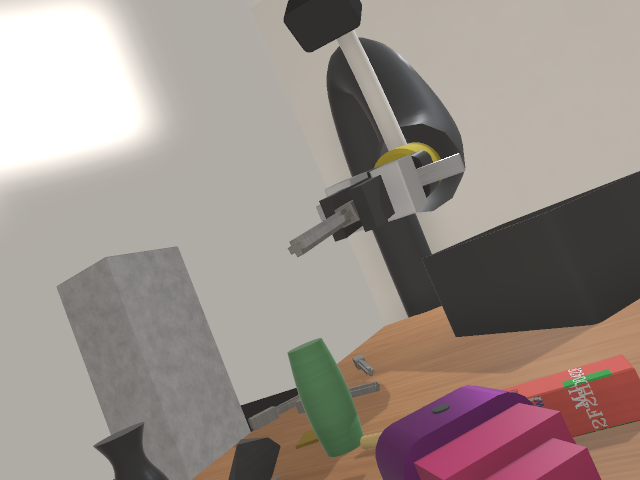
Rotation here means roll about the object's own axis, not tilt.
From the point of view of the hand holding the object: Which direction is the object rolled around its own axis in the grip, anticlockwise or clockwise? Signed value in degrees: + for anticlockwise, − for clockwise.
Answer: -7
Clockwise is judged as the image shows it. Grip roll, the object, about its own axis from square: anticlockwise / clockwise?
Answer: Anticlockwise
